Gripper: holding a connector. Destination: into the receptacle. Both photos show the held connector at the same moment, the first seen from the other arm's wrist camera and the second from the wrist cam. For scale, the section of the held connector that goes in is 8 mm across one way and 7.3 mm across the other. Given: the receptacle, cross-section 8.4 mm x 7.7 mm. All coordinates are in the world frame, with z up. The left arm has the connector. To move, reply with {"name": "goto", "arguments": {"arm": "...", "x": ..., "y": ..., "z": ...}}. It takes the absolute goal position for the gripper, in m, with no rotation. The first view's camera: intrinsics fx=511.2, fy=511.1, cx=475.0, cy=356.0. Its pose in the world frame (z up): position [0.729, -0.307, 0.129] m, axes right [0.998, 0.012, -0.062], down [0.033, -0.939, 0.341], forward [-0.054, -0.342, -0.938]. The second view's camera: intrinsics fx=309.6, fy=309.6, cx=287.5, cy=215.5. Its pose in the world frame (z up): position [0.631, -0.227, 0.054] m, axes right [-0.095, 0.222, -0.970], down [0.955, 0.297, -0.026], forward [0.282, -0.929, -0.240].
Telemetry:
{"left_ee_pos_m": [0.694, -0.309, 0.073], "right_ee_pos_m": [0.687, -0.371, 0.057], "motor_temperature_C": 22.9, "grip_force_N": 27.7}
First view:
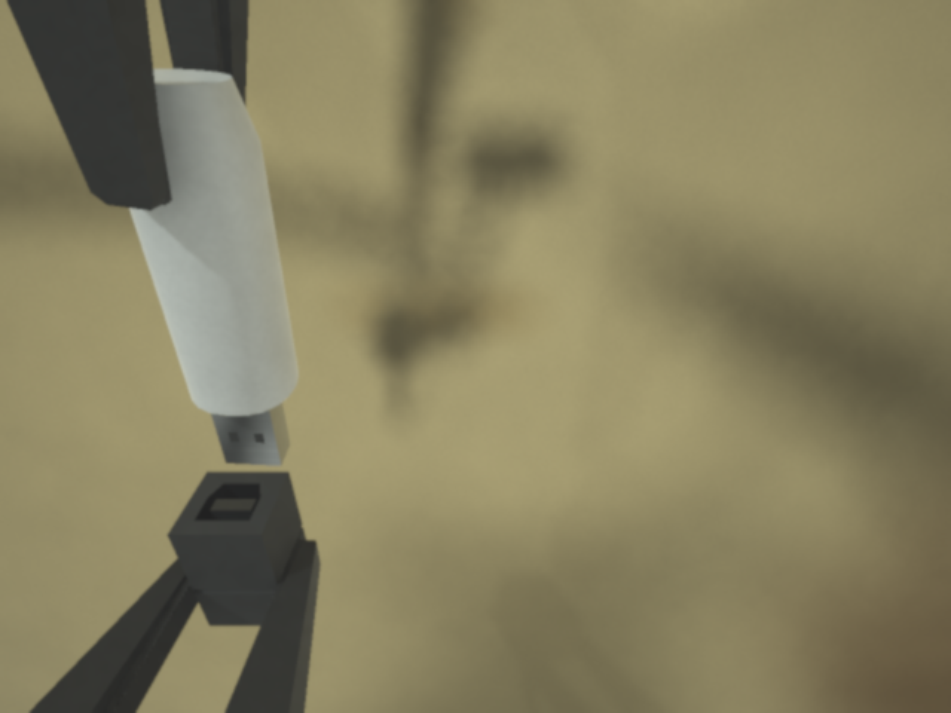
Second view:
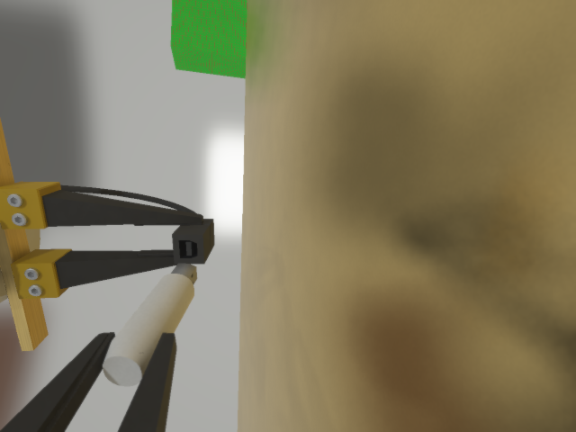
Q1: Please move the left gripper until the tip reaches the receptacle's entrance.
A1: {"name": "goto", "arguments": {"arm": "left", "x": 0.688, "y": -0.318, "z": 0.074}}
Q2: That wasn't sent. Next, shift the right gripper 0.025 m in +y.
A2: {"name": "goto", "arguments": {"arm": "right", "x": 0.687, "y": -0.346, "z": 0.057}}
